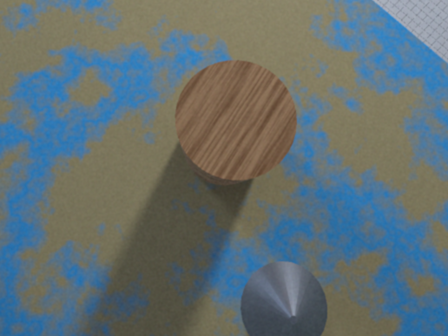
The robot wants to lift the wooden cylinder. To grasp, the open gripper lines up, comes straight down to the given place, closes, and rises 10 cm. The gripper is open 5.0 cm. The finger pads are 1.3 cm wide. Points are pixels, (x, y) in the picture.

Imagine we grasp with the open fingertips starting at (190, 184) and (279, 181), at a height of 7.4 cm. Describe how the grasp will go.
It slips out as the fingers close.
